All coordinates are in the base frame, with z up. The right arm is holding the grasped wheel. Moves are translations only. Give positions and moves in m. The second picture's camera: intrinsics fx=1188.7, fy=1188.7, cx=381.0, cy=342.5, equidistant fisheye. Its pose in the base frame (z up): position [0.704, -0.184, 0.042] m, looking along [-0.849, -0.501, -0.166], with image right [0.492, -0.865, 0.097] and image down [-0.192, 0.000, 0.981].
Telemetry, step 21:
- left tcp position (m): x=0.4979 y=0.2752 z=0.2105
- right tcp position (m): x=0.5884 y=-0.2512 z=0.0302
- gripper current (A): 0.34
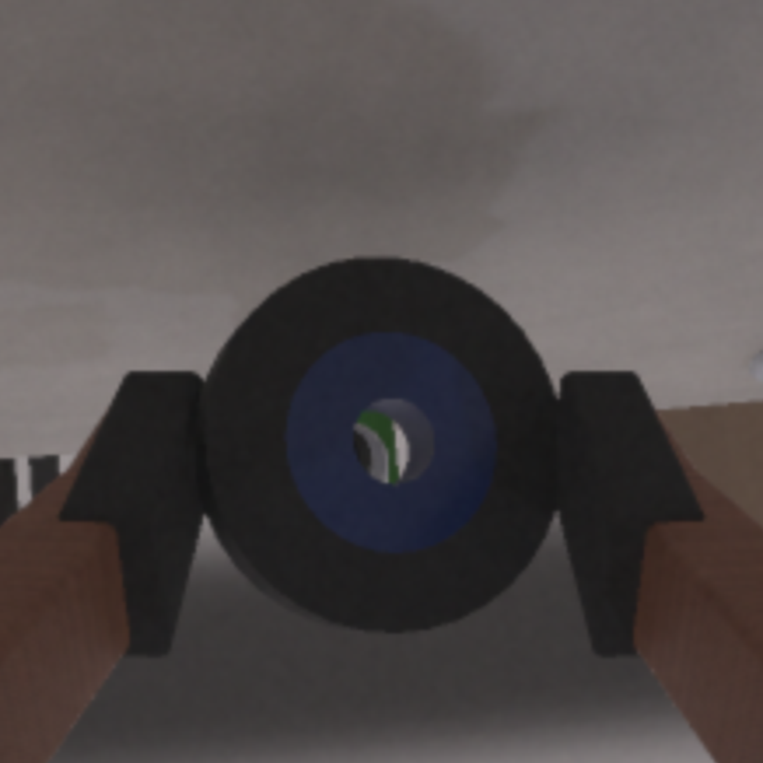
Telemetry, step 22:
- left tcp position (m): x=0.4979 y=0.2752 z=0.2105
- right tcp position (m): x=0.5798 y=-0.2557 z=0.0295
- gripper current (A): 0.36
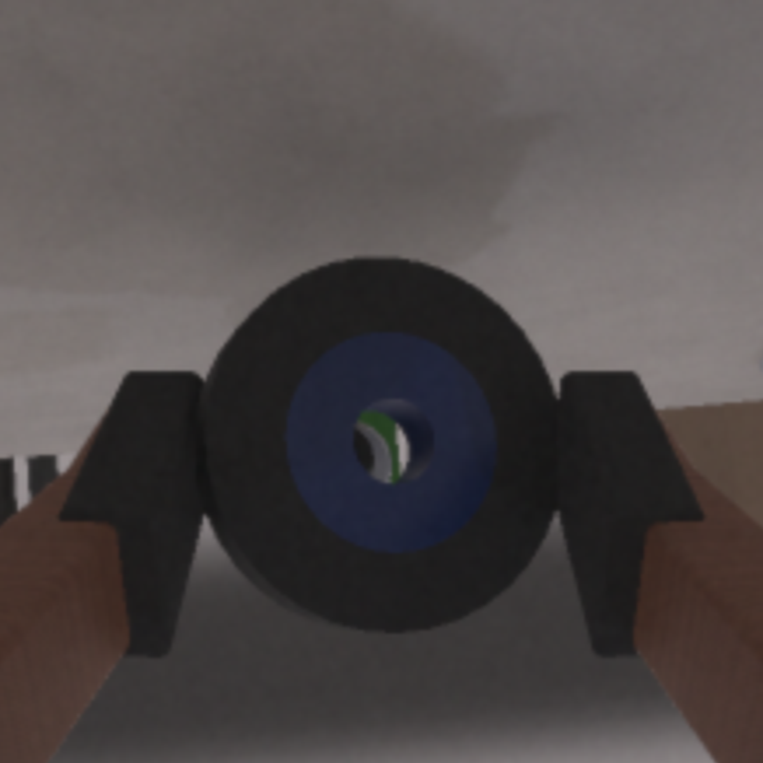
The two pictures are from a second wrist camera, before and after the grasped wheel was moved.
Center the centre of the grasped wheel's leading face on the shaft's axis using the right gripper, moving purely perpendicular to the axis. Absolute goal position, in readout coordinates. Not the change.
x=0.5780 y=-0.2526 z=0.0293
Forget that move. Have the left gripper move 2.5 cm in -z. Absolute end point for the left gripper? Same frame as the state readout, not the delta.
x=0.4979 y=0.2752 z=0.1855
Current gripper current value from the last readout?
0.36 A
